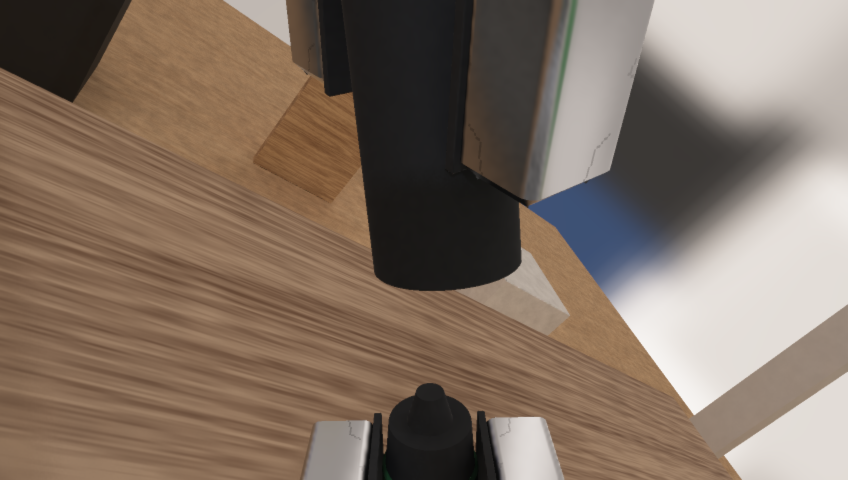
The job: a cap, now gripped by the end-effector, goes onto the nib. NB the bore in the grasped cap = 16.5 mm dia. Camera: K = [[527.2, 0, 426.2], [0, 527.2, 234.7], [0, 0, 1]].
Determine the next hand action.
Swing the cap's rear end 5° right and 7° towards the camera, pivoting on its leading end. Move the cap 0.2 cm left and 0.9 cm away from the camera. Then guide it straight on.

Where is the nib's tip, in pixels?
[430, 391]

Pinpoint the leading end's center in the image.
[447, 265]

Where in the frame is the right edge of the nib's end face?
[444, 391]

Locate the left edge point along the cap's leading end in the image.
[375, 271]

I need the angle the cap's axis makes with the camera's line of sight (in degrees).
72°

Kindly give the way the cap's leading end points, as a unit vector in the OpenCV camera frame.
[0.09, 0.96, 0.25]

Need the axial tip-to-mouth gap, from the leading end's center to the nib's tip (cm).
2.7 cm

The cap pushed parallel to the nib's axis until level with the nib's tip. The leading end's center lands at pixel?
[445, 432]

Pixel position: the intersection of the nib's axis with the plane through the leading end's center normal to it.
[429, 238]
